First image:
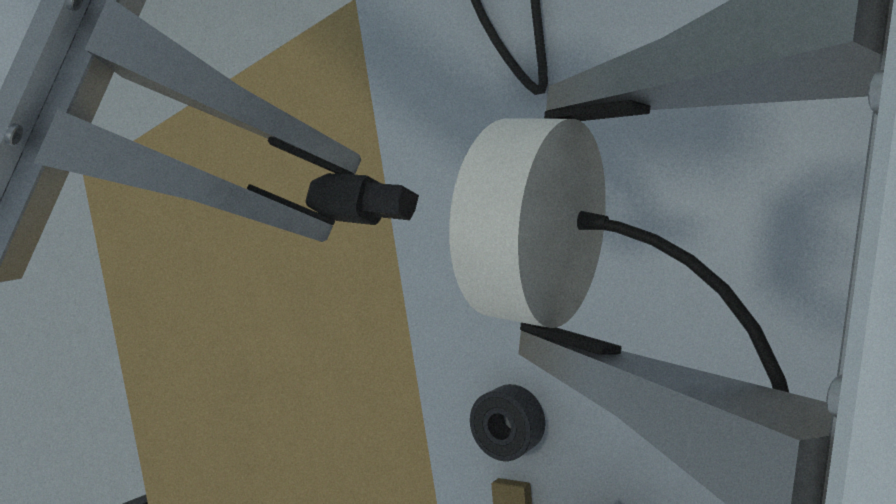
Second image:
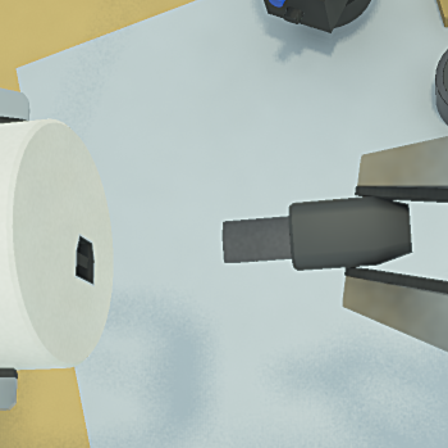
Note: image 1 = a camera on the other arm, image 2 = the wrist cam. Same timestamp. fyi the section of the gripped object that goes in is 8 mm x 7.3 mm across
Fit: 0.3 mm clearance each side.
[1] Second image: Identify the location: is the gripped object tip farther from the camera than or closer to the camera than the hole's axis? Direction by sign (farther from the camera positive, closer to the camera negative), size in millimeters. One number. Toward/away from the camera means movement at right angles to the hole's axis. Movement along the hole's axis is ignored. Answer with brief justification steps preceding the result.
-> The second image: tip at (227, 242), hole at (85, 259)
The first image: tip at (407, 203), hole at (517, 214)
Let g be the gap along the axis, d the offset away from the second image's camera, and s the offset downward in the second image
s ≈ -1.3 mm
In the second image it looks 24.7 mm out along the axis: 0.92 g + 0.38 d = 24.7
In the first image it looks 27.9 mm out along the axis: 0.89 g - 0.45 d - 0.13 s = 27.9
Solving: g = 28.8 mm, d = -4.7 mm
=> -4.7
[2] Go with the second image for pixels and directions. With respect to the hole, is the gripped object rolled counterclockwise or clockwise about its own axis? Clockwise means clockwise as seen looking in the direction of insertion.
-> counterclockwise
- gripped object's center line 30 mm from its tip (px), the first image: (322, 196)
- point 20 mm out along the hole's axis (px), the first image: (447, 208)
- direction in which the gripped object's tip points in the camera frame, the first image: [0.83, 0.11, -0.55]
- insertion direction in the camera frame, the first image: [0.83, 0.11, -0.55]
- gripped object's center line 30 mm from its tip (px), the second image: (399, 229)
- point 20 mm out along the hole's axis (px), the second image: (187, 252)
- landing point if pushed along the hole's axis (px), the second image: (74, 253)
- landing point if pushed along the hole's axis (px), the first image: (507, 212)
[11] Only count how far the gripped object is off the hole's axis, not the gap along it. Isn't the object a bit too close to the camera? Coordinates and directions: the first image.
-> Yes
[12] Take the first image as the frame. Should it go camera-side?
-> No.
